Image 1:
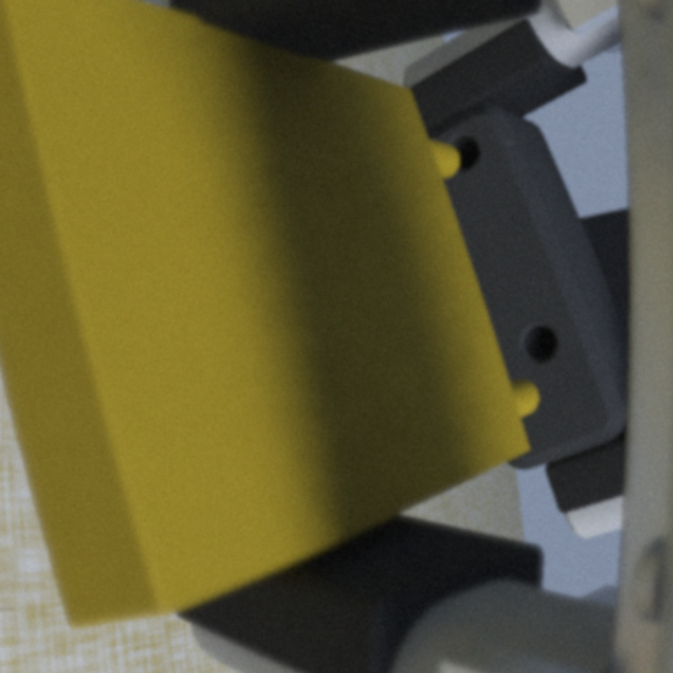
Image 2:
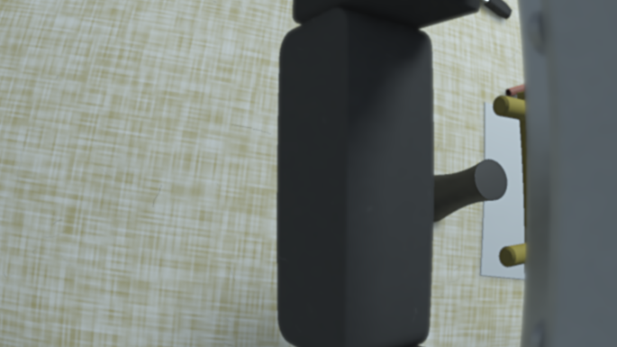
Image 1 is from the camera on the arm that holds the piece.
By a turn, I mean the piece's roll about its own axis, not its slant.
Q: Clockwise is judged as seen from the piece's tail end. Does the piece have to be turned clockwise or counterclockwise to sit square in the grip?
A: Clockwise

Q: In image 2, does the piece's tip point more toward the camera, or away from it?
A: Toward

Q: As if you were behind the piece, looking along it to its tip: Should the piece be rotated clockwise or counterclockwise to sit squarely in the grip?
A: Clockwise
